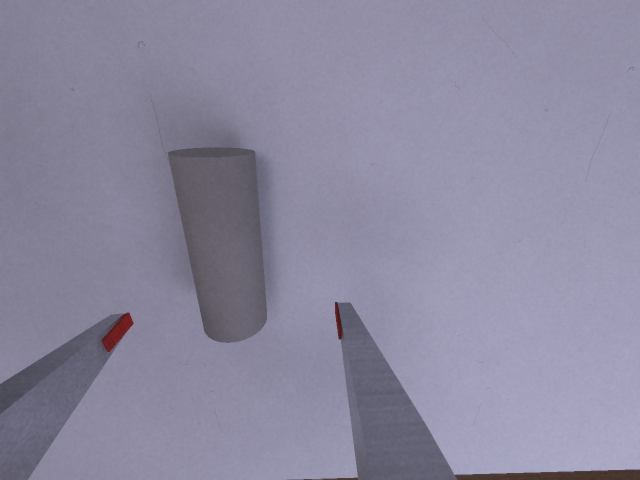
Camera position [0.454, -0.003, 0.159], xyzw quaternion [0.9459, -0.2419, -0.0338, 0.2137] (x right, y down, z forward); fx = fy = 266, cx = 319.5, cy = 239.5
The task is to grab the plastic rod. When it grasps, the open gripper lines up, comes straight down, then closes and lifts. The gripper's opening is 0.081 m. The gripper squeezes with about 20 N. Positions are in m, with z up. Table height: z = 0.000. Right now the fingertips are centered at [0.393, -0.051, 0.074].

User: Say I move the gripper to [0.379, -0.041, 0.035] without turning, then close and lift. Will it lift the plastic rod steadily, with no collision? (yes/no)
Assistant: no

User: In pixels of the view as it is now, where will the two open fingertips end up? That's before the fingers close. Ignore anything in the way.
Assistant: [141, 264] and [295, 256]

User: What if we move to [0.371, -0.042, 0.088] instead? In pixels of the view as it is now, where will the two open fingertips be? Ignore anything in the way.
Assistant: [39, 352] and [271, 339]

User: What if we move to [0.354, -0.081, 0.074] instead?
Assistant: [116, 394] and [290, 384]

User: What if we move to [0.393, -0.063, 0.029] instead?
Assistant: [194, 278] and [337, 271]

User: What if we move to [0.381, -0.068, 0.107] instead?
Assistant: [79, 441] and [335, 425]

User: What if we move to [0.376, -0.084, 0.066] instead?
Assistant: [165, 366] and [332, 357]

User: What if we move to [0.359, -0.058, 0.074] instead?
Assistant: [83, 360] and [272, 350]
